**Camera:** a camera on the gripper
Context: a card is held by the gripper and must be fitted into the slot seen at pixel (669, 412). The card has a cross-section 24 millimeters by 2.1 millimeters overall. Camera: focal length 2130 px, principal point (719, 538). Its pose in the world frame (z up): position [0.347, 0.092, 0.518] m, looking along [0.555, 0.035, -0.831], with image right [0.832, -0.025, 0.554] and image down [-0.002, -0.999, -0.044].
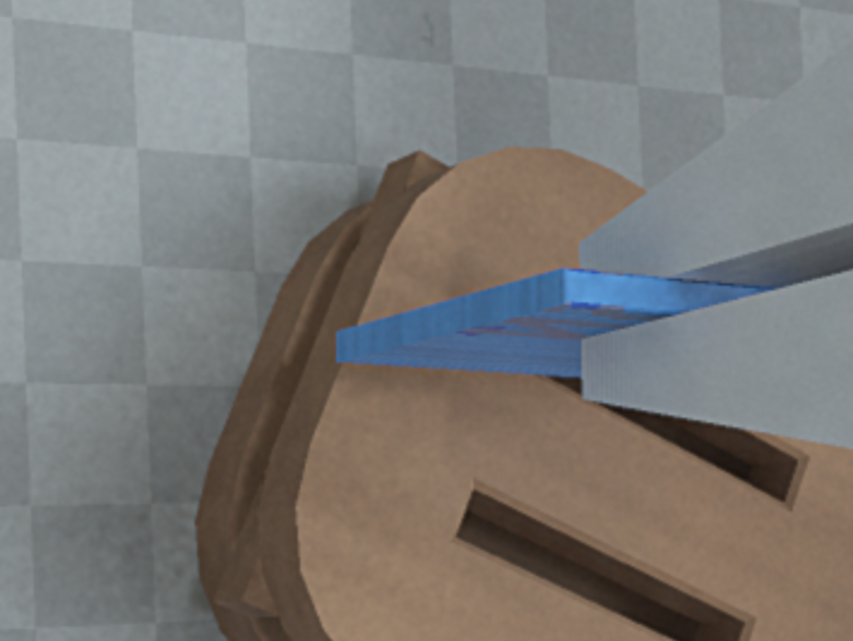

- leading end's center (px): (493, 357)
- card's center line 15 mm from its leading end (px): (599, 334)
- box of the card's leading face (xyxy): [335, 331, 637, 381]
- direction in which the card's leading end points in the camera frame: [-0.55, 0.03, 0.84]
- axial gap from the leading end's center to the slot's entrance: 3 mm
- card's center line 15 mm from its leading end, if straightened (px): (600, 331)
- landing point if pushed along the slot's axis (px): (471, 362)

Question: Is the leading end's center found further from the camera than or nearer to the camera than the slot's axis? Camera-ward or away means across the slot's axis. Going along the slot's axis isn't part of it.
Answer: nearer

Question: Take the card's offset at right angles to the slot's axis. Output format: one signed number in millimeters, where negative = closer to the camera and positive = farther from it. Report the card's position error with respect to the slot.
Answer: -16

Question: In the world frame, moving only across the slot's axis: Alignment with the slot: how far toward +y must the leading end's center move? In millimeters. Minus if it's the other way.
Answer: -3

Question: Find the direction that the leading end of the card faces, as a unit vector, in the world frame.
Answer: [0.01, 0.01, -1.00]

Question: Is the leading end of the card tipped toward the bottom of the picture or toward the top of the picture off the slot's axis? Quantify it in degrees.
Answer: up, 1 degree

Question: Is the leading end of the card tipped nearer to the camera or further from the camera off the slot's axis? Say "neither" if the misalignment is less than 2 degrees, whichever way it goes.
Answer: neither

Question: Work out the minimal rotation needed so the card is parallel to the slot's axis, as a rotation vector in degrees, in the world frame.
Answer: [-1, 0, 0]

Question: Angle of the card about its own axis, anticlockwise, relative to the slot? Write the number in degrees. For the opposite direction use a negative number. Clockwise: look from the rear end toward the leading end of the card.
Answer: +23

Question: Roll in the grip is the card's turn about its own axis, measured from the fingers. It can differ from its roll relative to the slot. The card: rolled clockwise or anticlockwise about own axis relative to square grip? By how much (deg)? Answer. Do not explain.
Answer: clockwise, 1 degree

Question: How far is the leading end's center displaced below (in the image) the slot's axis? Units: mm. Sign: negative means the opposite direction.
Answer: -7
